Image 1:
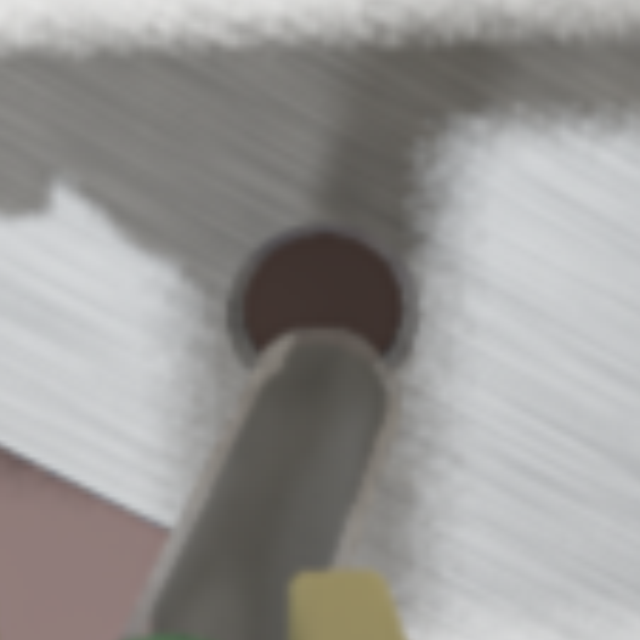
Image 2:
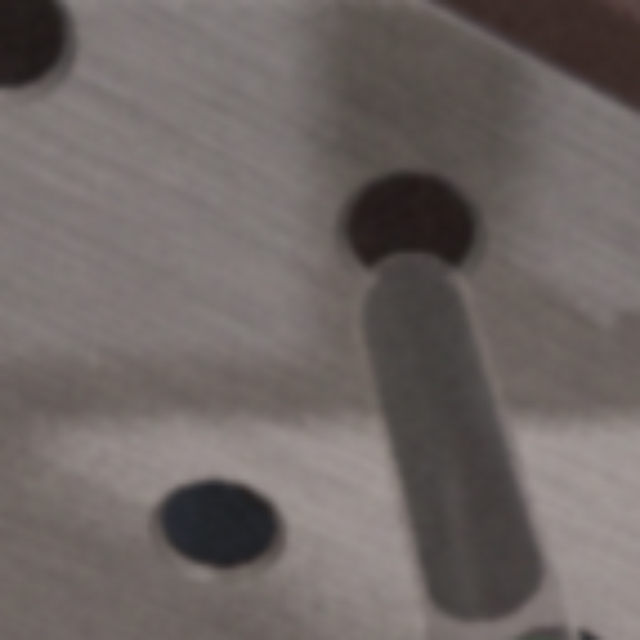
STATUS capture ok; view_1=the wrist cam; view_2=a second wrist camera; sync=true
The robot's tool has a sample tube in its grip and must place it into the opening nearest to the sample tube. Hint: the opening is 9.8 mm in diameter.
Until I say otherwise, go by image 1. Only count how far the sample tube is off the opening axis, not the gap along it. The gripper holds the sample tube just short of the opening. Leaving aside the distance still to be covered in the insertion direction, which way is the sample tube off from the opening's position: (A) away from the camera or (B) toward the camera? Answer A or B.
A
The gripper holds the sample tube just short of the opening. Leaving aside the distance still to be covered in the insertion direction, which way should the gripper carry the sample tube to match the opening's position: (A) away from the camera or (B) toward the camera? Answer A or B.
B
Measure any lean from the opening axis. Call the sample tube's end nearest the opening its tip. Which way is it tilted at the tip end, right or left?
right
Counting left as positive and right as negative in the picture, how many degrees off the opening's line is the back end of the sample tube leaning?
9°
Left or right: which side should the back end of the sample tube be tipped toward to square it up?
Right
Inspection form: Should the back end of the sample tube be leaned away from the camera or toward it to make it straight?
The back end should be leaned 2° away from the camera.
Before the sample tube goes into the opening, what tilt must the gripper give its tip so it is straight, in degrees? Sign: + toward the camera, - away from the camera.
+2°
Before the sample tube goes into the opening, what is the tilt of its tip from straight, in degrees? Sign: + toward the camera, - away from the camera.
-2°
